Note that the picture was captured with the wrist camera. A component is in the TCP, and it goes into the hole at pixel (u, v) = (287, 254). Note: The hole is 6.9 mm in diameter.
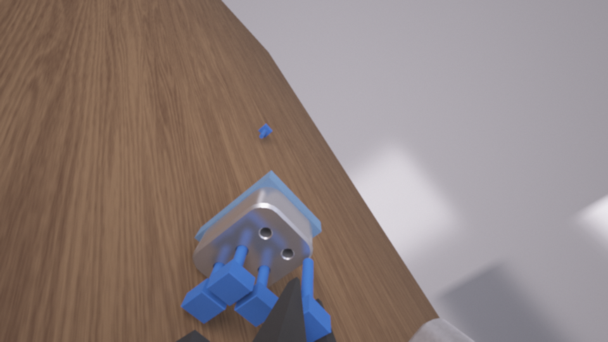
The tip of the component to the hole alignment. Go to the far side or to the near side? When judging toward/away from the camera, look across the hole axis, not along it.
near side
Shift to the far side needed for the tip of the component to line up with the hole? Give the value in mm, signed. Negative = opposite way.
-4
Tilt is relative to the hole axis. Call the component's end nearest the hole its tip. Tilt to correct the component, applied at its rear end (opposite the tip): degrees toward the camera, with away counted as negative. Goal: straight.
-2°
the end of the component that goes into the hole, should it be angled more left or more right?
left
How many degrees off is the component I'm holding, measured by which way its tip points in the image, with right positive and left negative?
2°
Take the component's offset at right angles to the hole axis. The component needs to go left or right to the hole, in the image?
Left
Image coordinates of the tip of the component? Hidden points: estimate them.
[308, 262]
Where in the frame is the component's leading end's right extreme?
[313, 262]
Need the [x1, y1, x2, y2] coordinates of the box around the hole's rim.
[282, 249, 293, 258]
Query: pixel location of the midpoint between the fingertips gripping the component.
[305, 290]
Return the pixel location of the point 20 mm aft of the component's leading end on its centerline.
[307, 286]
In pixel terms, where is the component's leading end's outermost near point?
[308, 258]
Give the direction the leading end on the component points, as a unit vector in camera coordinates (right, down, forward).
[0.04, -0.34, 0.94]
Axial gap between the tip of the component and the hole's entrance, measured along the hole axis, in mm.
2 mm
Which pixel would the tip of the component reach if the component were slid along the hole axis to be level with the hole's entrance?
[308, 259]
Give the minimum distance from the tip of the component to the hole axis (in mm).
13
